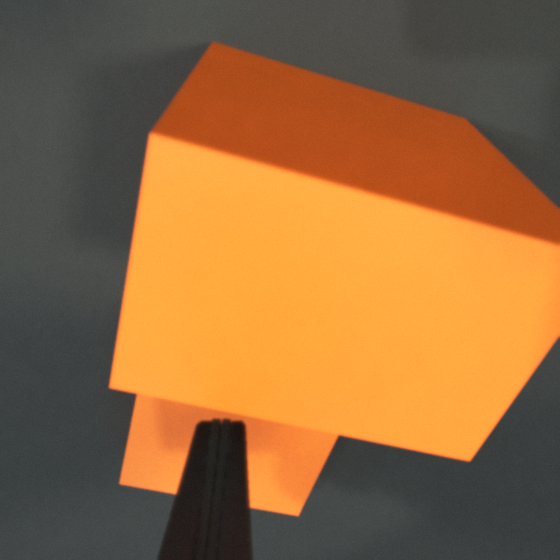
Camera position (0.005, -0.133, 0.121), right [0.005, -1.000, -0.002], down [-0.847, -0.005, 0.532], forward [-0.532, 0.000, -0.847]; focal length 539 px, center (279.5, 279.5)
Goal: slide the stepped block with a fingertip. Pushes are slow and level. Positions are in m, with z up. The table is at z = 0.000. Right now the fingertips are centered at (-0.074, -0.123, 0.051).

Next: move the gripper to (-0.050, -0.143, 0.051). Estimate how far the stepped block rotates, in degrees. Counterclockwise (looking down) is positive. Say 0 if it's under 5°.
0

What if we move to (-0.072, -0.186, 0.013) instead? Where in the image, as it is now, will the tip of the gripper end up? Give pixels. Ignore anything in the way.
(494, 310)

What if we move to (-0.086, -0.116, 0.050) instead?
(195, 472)

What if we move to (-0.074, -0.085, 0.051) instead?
(23, 431)

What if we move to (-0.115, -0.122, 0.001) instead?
(241, 400)

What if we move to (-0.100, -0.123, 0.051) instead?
(229, 518)
